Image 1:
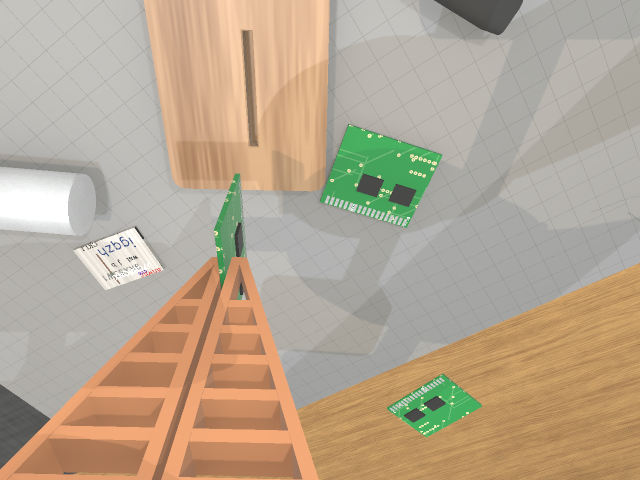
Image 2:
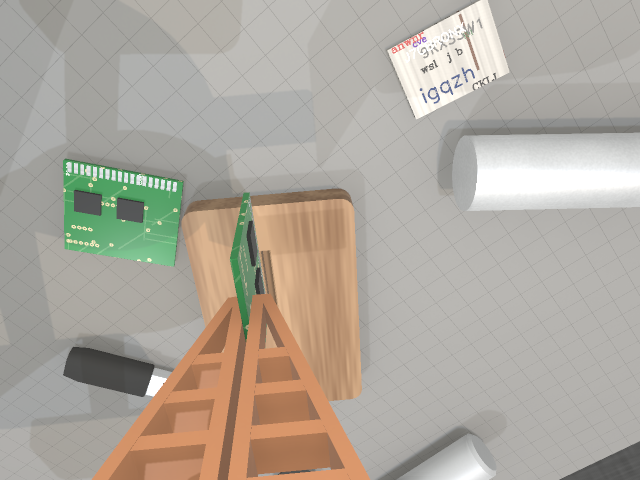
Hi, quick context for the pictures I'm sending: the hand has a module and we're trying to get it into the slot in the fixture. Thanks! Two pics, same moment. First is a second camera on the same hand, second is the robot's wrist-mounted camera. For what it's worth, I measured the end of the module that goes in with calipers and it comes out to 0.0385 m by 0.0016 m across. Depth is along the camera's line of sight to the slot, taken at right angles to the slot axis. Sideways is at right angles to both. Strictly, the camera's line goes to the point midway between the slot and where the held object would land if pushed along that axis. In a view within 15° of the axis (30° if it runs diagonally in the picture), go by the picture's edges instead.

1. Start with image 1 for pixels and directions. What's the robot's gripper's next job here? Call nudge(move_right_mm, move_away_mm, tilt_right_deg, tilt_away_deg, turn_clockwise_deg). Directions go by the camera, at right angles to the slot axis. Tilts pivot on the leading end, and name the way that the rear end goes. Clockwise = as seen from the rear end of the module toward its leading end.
nudge(-12.3, -34.2, 0, 0, 0)
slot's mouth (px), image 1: [250, 92]
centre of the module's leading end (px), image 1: [242, 225]
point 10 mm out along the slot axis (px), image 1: [246, 101]
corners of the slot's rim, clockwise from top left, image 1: [242, 31], [251, 31], [257, 146], [249, 146]
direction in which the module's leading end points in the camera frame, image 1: [0.02, -0.54, 0.84]
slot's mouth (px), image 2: [271, 297]
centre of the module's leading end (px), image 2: [256, 254]
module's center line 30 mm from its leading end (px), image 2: [248, 319]
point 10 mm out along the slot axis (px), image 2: [270, 314]
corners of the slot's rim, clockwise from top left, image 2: [260, 251], [269, 251], [281, 338], [274, 339]
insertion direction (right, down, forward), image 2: [-0.05, -0.48, 0.87]
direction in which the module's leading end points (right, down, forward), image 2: [-0.05, -0.48, 0.87]
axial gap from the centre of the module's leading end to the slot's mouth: 29.3 mm
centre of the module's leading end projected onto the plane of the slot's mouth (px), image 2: [261, 209]
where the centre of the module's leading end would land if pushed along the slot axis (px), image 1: [253, 186]
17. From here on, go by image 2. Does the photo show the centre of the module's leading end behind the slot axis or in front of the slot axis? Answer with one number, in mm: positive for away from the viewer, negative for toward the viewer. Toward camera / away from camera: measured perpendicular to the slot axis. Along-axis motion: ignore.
-35.8
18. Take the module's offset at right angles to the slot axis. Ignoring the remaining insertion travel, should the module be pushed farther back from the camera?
Yes.
